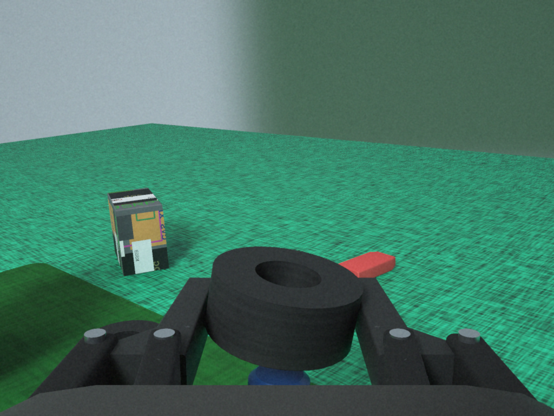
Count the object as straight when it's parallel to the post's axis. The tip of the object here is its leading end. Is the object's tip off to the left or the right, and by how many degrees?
The left, 6.2°
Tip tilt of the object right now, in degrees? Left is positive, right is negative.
+6.2°
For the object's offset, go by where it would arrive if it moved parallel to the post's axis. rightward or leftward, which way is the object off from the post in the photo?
leftward
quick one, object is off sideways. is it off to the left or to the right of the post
to the left
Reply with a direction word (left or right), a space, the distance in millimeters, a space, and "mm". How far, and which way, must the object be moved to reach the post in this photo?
right 1.0 mm
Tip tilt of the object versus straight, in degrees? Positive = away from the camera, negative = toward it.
+1.7°
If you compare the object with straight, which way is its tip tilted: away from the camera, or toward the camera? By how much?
Away from the camera, 1.7 degrees
